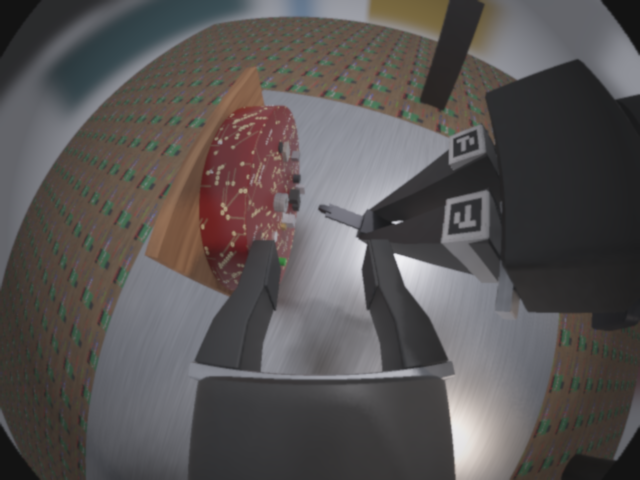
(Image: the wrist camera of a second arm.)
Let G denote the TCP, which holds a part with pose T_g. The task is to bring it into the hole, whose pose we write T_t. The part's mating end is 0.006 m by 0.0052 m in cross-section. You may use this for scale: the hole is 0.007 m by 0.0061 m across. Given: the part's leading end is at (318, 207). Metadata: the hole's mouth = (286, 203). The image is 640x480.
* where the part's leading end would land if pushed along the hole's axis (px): (284, 204)
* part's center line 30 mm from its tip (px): (364, 224)
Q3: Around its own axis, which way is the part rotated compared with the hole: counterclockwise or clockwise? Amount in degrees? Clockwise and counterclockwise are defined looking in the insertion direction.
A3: Unclear from this view: somewhere between 25° clockwise and 22° counterclockwise. I'd look again from closer, or from another side.
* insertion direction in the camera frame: [-0.99, -0.11, 0.05]
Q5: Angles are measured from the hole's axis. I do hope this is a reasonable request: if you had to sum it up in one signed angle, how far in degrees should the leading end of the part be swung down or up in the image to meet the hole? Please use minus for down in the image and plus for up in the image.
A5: -15°
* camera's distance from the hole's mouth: 14.5 cm
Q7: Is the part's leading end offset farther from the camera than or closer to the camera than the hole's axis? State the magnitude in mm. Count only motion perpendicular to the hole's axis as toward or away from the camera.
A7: Hard to tell from this view: somewhere between 12 mm closer and 1 mm farther. I'd look again from closer, or from another side.
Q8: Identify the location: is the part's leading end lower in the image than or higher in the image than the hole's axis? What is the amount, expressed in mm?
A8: lower, 1 mm
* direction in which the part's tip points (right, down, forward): [-0.94, -0.35, 0.00]
